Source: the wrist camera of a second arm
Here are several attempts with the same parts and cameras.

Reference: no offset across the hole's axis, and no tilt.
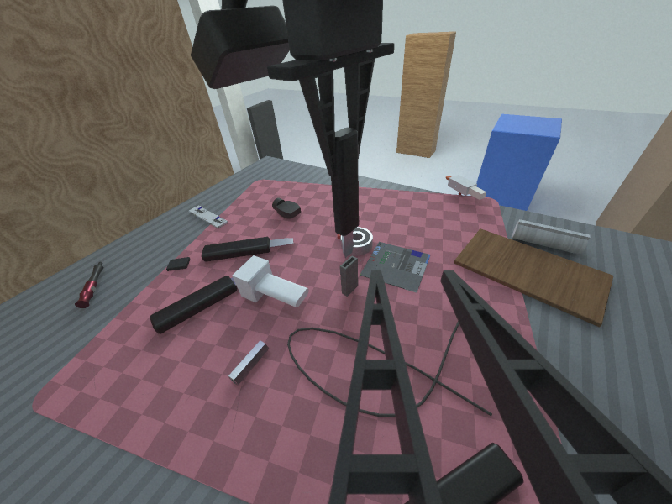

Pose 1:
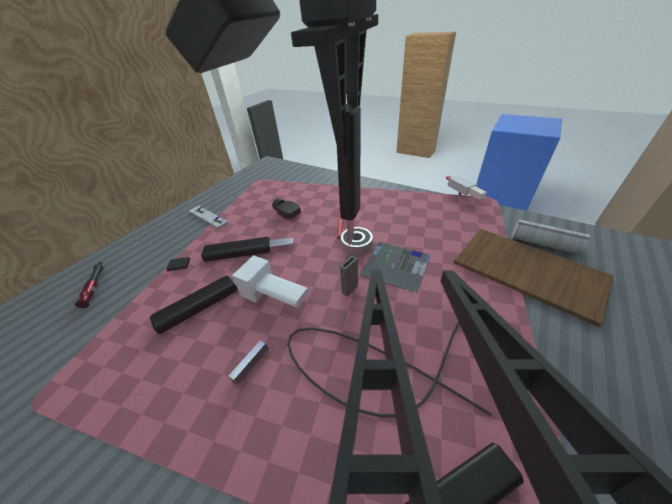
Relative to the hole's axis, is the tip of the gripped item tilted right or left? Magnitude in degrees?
0.7 deg left
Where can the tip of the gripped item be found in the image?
(351, 241)
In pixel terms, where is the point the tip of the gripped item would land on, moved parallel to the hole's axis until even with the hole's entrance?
(351, 260)

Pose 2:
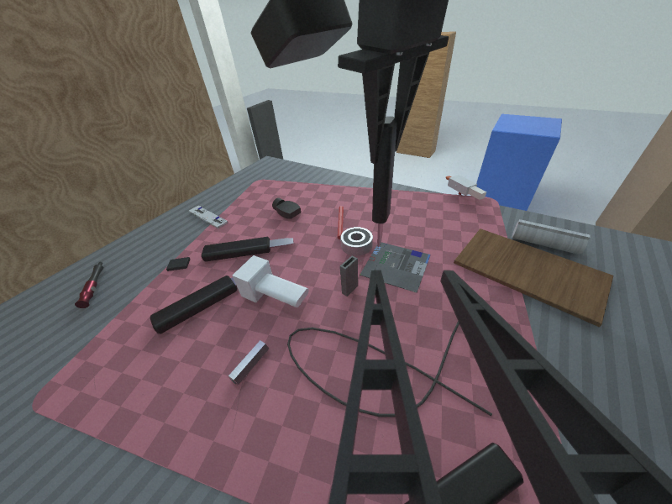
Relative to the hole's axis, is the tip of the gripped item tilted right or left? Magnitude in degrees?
0.3 deg left
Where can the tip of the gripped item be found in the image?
(379, 244)
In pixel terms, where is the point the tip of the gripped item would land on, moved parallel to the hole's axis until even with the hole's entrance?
(379, 252)

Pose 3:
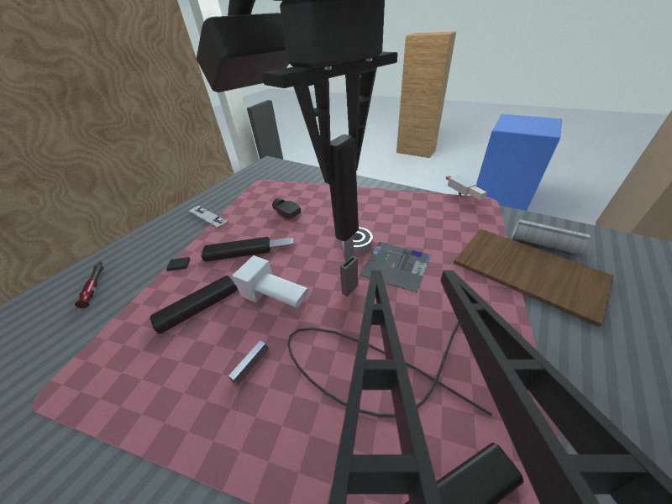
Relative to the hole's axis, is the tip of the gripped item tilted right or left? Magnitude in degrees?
1.4 deg right
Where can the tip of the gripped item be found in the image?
(349, 258)
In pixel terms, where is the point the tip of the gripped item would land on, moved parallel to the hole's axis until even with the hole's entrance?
(349, 263)

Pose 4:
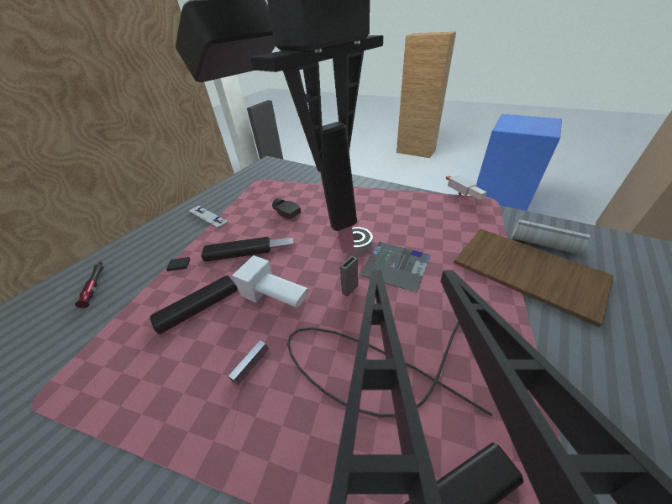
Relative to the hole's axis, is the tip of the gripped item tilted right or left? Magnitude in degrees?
4.6 deg right
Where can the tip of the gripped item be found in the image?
(348, 251)
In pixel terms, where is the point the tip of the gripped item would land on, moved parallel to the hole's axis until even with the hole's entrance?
(348, 262)

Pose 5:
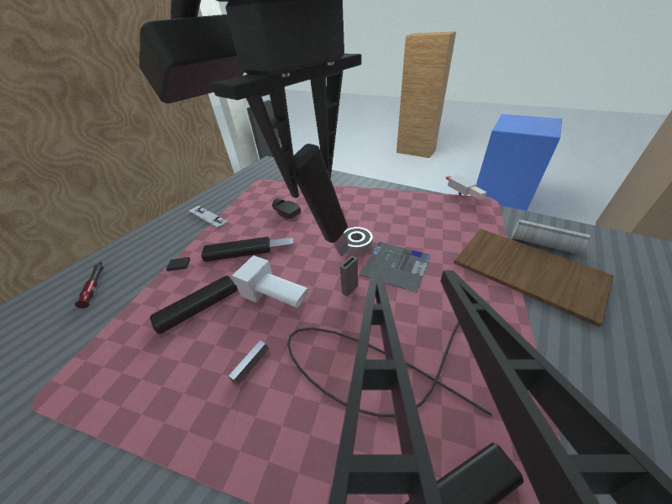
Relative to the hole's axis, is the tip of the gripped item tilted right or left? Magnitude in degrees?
11.7 deg right
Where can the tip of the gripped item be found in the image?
(345, 252)
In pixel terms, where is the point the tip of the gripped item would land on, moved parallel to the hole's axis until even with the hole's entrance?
(345, 261)

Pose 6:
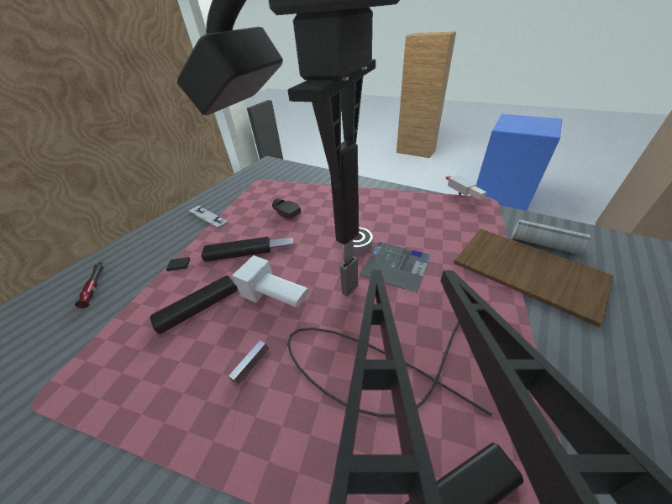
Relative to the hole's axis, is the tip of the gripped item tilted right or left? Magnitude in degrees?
0.1 deg right
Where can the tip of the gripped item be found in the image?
(348, 261)
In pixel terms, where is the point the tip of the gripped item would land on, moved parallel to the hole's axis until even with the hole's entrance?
(348, 262)

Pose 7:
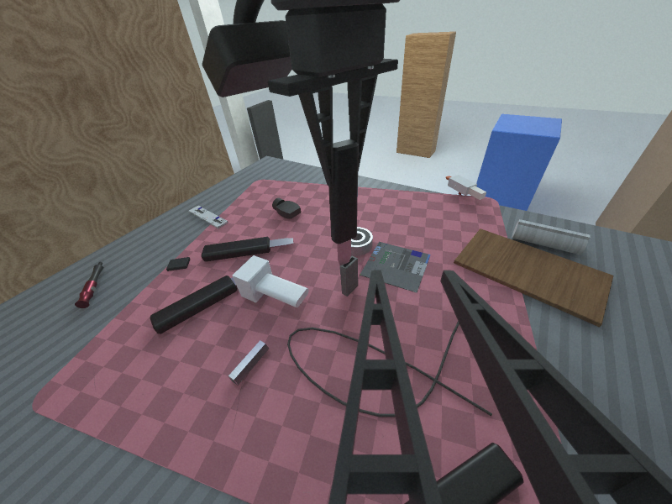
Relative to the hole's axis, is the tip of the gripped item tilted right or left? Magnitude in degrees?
2.0 deg left
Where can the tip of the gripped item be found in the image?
(344, 263)
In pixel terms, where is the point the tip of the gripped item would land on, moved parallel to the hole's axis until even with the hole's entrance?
(344, 265)
